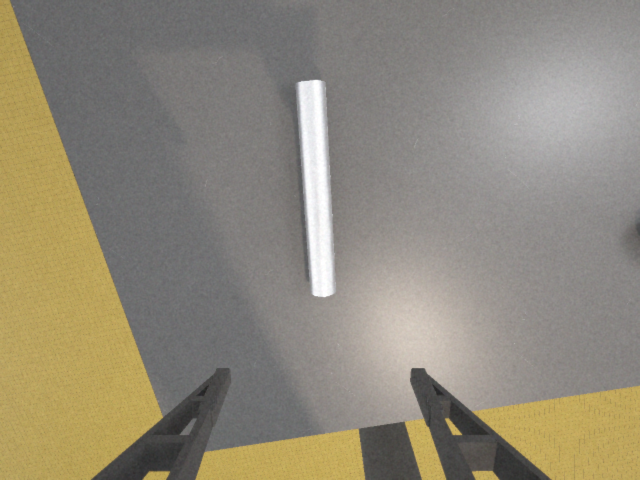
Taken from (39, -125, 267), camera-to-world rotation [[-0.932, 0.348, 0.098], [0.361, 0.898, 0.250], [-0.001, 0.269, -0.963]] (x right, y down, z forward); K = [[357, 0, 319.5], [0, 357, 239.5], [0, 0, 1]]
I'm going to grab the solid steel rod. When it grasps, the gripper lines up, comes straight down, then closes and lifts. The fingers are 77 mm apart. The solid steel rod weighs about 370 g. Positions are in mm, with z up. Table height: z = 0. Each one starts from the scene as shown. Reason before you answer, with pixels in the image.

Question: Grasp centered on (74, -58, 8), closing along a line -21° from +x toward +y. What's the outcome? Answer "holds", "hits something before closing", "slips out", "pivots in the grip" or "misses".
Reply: Open fingertips: (258, 243) and (360, 243)
Their height above the table: 8 mm
Way in: clear.
The fingers overlap it by 12 mm from their tips.
Width at the pads: 19 mm
Once gripped, the pads press on it head-on.
Weight: about 370 g
Center of mass: (317, 195), 37 mm horizontally from the middle of where it's gripped
The pads can hold that.
Answer: holds

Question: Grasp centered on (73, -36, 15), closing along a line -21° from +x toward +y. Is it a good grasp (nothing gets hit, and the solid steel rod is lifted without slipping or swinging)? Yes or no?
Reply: Open fingertips: (269, 272) and (372, 272)
Their height above the table: 15 mm
Way in: clear.
The fingers overlap it by 5 mm from their tips.
They meet a corner or a slope.
That's too steep for friction to hold.
Answer: No

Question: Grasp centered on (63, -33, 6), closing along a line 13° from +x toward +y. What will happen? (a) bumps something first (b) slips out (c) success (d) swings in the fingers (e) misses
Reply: Open fingertips: (294, 292) and (377, 240)
Their height above the table: 6 mm
Way in: clear.
The fingers overlap it by 14 mm from their tips.
Width at the pads: 25 mm
Once gripped, the pads press on it about 25° from head-on.
Weight: about 370 g
Center of mass: (317, 195), 63 mm horizontally from the middle of where it's gripped
That's more twist than the pads can resist.
Answer: d

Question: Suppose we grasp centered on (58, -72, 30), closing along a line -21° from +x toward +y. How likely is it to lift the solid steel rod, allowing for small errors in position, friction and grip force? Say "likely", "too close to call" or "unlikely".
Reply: Open fingertips: (267, 226) and (379, 226)
Their height above the table: 30 mm
Way in: clear.
Between the pads: nothing. They close 10 mm short of it.
Answer: unlikely

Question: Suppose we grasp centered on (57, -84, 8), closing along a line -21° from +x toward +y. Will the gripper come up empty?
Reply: Open fingertips: (265, 203) and (371, 203)
Their height above the table: 8 mm
Way in: clear.
The fingers overlap it by 12 mm from their tips.
Width at the pads: 19 mm
Once gripped, the pads press on it head-on.
Weight: about 370 g
Center of mass: (317, 195), 7 mm horizontally from the middle of where it's gripped
The pads can hold that.
Answer: No
